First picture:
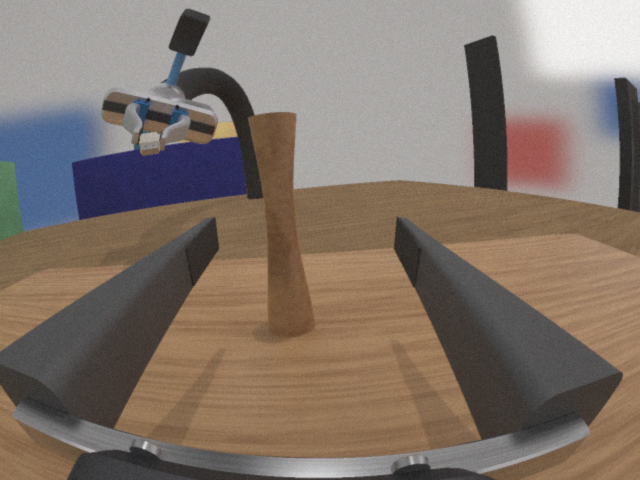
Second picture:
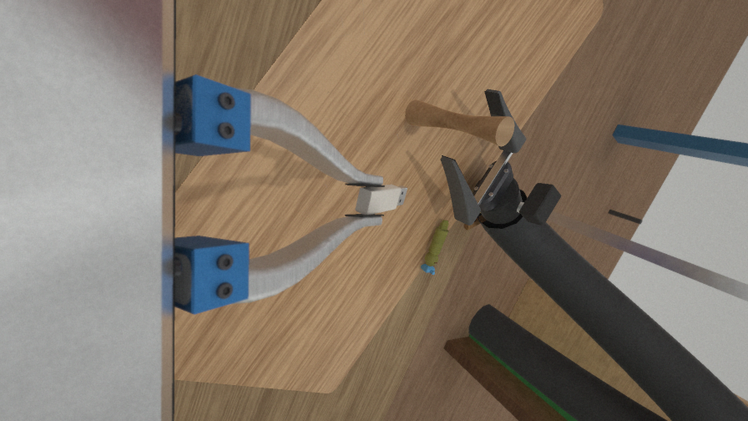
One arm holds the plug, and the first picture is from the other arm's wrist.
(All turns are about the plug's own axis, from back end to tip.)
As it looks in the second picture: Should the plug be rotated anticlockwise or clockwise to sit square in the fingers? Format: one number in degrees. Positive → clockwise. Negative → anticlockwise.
-18
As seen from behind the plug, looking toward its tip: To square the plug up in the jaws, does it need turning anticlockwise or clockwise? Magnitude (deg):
Anticlockwise, 18°
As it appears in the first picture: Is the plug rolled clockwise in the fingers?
No
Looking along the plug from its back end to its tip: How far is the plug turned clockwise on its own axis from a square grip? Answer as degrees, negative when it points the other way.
+18
